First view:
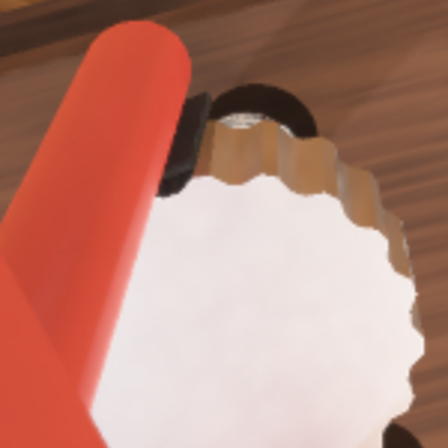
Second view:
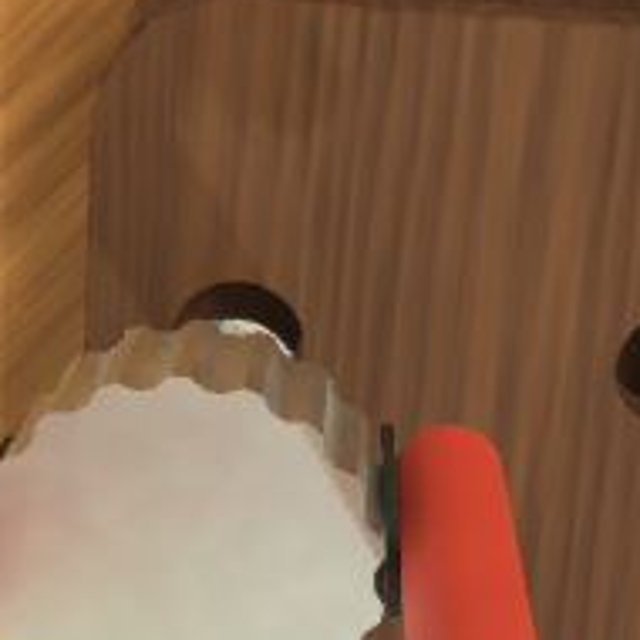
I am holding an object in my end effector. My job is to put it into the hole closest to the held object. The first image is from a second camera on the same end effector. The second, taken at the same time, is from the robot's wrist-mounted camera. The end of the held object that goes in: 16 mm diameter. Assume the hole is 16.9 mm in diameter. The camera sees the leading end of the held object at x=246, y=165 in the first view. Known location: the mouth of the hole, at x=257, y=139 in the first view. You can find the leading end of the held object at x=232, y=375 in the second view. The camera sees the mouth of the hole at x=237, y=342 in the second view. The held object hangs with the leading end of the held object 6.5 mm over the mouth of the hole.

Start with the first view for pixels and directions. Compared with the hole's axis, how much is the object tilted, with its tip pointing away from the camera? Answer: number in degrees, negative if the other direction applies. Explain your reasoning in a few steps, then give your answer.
If it were straight, the object would be seen about 30° from end-on
It's seen about 25° from end-on
Its tail end leans 30 - 25 = 5° nearer to the camera, so its tip points further from the camera
Answer: 5

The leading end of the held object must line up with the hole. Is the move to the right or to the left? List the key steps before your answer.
Tip at x=246, y=165, hole at x=257, y=139
Gap along the axis ≈ 6.5 mm
Pushed straight in, it lands at x=250, y=141
Its miss has a component of 7.1 px to the left
Scale that way ≈ 7.2 px/mm
Offset = 7.1 / 7.2 = 1.0 mm
Answer: Right
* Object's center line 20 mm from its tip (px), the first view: x=241, y=238
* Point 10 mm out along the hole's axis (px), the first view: x=251, y=176
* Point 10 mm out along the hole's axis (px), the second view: x=231, y=382
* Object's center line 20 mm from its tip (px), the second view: x=211, y=454
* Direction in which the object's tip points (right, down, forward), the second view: [0.04, -0.18, 0.98]
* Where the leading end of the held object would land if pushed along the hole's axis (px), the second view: x=236, y=350

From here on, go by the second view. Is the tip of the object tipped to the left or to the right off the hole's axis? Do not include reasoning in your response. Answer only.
Right
